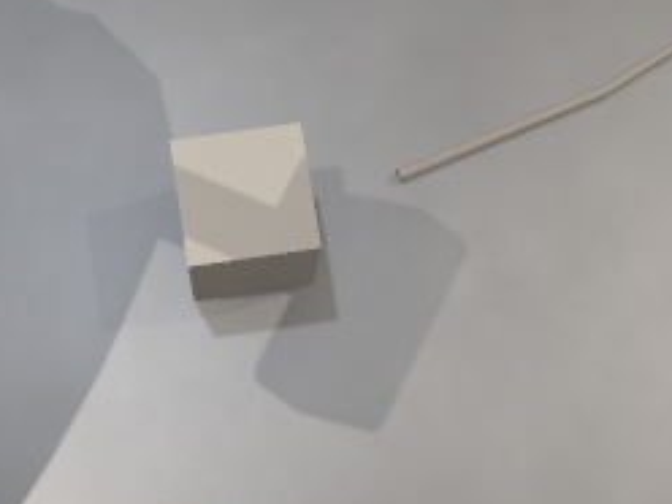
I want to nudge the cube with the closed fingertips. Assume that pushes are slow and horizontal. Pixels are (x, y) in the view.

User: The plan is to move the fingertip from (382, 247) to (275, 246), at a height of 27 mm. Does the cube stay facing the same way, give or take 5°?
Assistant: No.

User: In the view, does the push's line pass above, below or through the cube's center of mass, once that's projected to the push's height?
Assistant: Below it

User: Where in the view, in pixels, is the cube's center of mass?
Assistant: (244, 215)

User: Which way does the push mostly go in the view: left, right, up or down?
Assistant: left
